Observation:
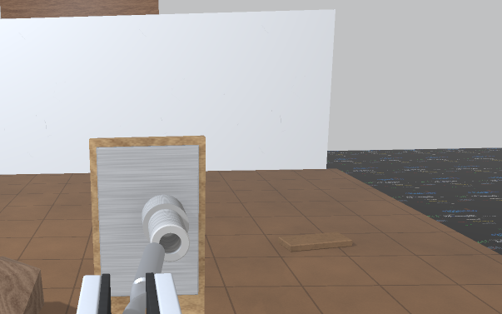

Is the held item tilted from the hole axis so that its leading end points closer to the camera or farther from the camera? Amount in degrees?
4.6° farther

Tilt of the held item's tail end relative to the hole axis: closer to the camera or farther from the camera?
closer

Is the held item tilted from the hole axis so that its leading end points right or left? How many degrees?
7.5° right

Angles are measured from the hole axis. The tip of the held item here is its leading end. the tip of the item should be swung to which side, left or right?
left

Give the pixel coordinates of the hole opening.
x=170, y=243

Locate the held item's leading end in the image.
x=154, y=251

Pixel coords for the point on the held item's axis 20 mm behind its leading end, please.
x=148, y=274

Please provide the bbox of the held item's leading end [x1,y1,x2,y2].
[146, 243, 163, 259]

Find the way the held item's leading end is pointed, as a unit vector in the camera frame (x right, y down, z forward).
[0.15, -0.15, 0.98]

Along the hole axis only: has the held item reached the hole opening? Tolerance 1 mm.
no

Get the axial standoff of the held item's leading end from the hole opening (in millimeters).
7

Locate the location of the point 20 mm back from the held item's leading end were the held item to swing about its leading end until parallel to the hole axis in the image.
x=158, y=278

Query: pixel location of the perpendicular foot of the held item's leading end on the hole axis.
x=172, y=251

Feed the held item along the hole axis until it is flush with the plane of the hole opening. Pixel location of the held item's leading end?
x=153, y=244

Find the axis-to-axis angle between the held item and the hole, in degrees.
8.8
